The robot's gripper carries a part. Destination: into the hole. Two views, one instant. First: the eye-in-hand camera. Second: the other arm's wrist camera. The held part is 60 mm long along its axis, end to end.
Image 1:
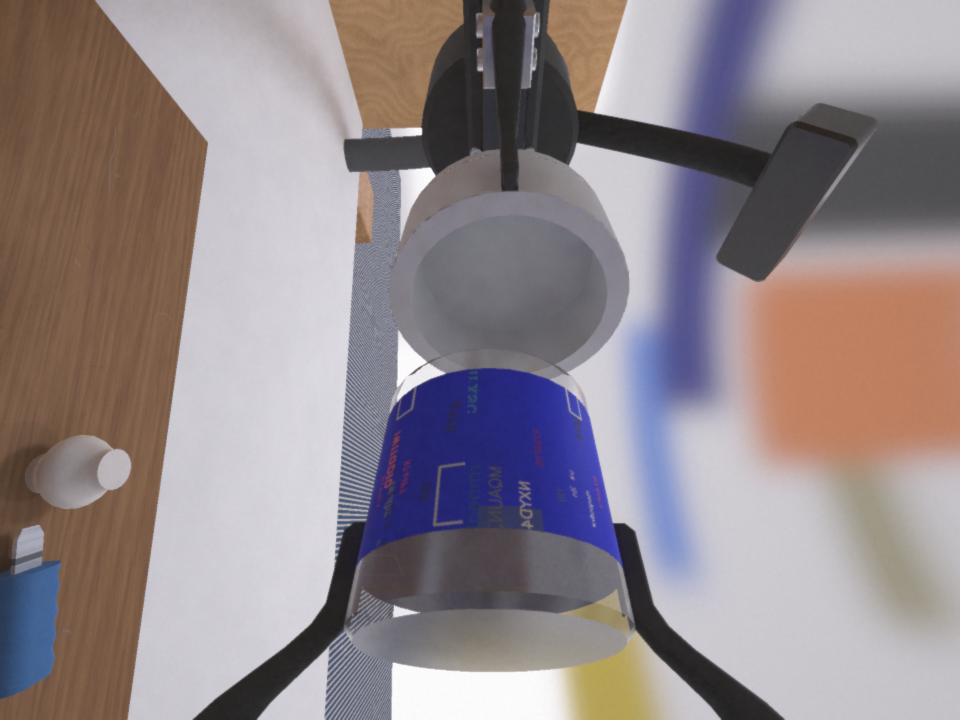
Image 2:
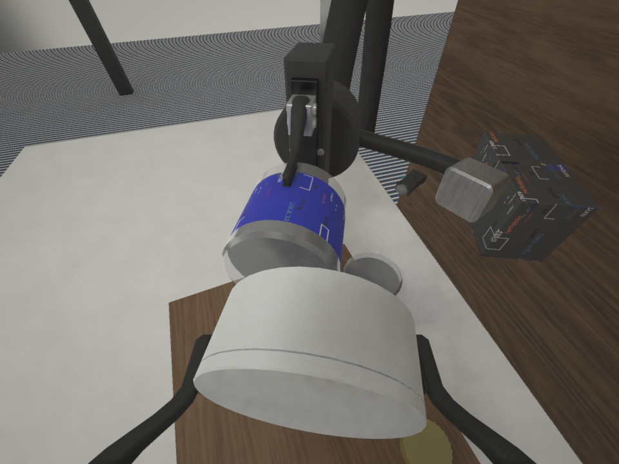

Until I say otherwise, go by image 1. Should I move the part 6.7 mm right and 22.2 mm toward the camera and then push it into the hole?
Yes. It's already straight, so go ahead.
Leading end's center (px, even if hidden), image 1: (488,414)
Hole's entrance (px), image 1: (508,308)
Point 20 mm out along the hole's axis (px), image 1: (510,352)
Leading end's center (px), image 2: (278,277)
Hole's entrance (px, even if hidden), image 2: (317,323)
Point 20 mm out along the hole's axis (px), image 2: (323,282)
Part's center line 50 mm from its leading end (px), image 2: (297,211)
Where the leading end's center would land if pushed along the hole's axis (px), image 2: (265,322)
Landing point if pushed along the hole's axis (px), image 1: (488,359)
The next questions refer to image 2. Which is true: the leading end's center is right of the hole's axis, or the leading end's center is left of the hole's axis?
Left
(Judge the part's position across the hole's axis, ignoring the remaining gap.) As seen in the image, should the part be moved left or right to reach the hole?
Right
